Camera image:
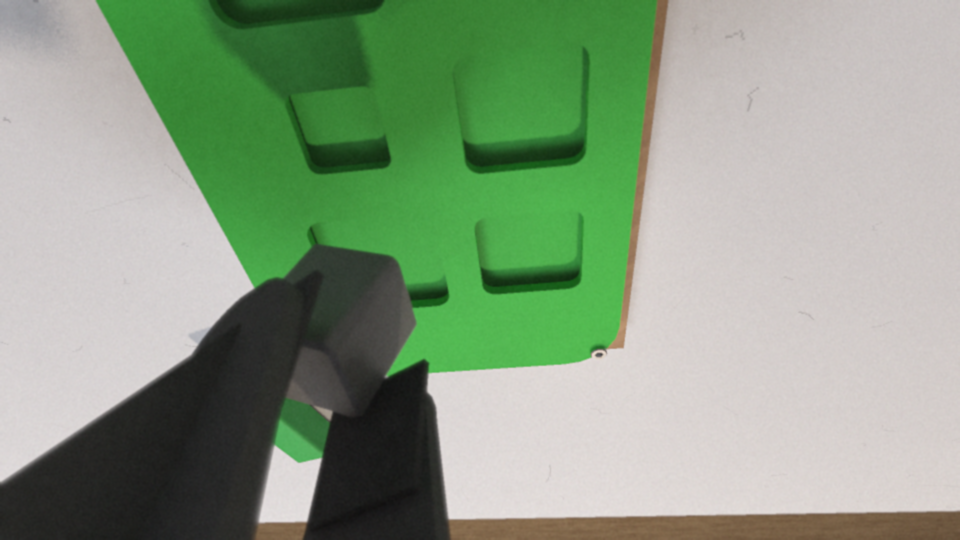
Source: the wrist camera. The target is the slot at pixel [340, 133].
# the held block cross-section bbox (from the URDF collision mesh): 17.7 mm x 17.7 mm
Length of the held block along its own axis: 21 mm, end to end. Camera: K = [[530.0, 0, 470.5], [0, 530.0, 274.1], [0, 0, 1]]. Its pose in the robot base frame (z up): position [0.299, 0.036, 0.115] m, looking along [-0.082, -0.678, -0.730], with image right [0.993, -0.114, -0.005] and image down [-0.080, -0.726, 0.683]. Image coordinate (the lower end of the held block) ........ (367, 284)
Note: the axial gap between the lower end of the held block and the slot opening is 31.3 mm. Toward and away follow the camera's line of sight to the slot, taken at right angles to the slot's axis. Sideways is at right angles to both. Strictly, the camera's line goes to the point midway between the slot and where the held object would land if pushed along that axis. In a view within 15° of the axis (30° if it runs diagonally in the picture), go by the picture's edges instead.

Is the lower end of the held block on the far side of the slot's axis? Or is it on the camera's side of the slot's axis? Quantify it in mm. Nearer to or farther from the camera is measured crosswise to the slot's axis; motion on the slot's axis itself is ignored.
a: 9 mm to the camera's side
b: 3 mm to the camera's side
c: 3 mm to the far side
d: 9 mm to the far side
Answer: d
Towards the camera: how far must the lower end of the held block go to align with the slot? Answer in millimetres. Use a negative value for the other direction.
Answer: +9
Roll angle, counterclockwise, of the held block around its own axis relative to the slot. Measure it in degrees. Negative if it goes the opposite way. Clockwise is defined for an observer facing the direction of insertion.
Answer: +1
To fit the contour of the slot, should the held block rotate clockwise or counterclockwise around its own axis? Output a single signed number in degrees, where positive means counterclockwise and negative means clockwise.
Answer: -1
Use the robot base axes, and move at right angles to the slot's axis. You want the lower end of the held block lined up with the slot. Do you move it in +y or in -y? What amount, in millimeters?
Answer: +y, 14 mm
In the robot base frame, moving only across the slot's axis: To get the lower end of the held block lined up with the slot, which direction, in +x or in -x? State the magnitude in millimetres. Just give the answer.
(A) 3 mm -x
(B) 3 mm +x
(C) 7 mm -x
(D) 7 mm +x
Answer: C
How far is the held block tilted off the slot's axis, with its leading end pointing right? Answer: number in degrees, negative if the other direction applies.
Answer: +19
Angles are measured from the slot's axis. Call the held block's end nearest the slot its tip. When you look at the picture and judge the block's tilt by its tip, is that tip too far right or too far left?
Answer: The tip is too far right.
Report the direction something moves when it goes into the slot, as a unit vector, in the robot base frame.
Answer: [0.00, 0.00, -1.00]
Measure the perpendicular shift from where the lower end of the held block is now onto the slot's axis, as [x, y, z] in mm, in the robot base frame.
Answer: [-7.0, 13.8, 0.0]
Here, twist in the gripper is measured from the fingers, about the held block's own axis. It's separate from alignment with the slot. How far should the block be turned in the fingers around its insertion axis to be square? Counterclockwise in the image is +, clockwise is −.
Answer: 27°
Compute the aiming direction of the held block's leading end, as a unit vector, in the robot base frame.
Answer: [0.36, -0.02, -0.93]
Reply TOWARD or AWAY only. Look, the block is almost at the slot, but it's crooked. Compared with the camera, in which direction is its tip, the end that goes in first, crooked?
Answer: TOWARD
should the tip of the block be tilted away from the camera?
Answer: yes
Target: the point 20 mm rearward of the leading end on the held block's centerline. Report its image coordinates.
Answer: (303, 370)
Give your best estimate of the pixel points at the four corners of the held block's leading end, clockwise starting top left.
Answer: (315, 243), (396, 256), (416, 323), (342, 308)
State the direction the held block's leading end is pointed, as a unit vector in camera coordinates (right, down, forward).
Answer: [0.36, -0.65, 0.66]
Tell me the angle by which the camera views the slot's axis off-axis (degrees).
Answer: 31°
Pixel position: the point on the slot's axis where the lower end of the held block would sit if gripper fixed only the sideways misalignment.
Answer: (304, 227)
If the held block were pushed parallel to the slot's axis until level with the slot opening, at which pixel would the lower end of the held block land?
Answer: (388, 186)
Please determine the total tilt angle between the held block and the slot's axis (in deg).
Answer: 21°
